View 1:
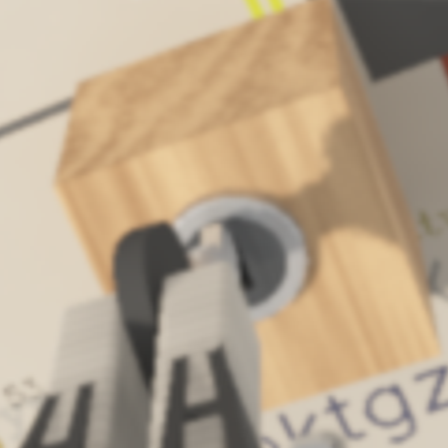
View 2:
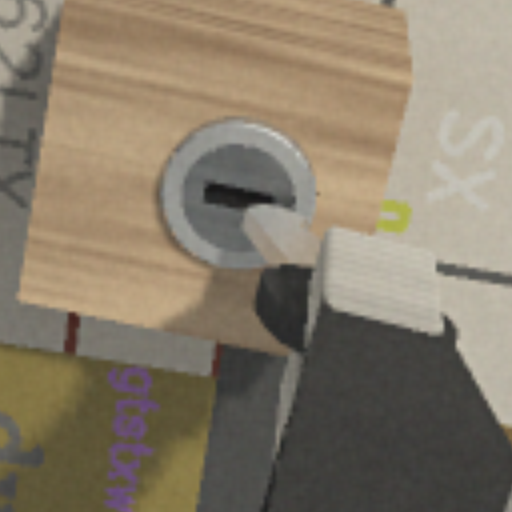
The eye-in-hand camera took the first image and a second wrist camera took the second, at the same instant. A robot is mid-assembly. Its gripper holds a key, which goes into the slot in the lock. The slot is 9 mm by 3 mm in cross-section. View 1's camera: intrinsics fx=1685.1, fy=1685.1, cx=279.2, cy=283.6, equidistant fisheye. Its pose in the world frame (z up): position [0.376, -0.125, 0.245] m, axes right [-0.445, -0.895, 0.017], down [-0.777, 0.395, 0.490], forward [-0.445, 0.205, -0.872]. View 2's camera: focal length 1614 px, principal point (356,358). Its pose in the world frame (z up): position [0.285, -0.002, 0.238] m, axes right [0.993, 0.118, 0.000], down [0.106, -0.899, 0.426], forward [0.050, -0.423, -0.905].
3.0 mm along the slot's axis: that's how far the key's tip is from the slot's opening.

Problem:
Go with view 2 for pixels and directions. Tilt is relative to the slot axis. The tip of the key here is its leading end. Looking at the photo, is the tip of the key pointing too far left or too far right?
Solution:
It's pointing too far left.

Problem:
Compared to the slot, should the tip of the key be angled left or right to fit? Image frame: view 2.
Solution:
Right.

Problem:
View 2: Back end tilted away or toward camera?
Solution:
toward

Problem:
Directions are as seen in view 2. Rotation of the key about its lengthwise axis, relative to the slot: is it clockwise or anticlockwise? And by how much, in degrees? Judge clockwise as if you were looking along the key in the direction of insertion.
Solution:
2 degrees clockwise

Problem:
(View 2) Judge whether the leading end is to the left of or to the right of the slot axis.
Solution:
right

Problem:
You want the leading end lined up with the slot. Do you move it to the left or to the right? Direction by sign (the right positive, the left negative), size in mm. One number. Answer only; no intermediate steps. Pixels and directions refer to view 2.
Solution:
-4.4
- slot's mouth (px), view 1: (234,264)
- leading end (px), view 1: (224,247)
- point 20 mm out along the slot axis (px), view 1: (233,339)
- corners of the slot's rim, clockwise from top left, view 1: (212,240), (232,234), (256,287), (236,294)
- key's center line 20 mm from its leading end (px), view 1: (193,283)
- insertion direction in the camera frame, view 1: [-0.02, -0.49, 0.87]
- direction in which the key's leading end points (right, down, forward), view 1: [0.16, -0.24, 0.96]
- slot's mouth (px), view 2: (238,198)
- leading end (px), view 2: (270,215)
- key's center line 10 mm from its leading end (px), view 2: (291,241)
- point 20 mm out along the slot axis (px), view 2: (227,255)
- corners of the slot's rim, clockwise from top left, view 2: (206,180), (274,195), (270,216), (202,201)
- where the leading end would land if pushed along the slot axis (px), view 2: (271,207)
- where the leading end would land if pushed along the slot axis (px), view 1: (224,237)

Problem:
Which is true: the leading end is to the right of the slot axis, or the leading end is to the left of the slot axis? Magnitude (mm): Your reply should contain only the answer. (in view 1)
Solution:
1.4 mm left
